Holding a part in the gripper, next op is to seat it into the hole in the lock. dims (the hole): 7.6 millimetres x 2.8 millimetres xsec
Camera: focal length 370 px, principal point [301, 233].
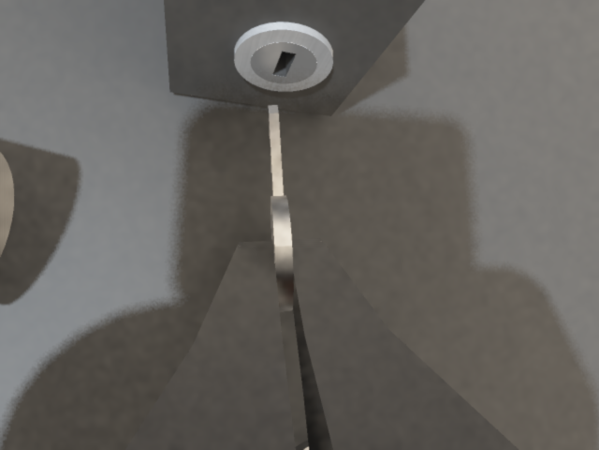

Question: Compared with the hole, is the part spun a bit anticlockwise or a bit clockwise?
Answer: anticlockwise
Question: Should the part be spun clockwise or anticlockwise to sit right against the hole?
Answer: clockwise
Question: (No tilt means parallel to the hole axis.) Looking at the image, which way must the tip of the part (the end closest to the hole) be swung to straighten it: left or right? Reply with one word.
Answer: right
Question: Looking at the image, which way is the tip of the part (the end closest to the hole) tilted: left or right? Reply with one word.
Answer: left
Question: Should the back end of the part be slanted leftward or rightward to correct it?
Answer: It should be slanted leftward.
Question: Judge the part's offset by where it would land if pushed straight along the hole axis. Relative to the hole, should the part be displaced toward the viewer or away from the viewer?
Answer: Toward the viewer
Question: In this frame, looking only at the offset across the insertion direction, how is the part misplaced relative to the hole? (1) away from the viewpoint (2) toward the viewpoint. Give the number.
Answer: 1
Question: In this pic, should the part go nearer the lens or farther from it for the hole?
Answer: Nearer
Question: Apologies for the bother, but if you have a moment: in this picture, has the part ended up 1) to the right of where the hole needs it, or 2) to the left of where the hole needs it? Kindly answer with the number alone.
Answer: 2
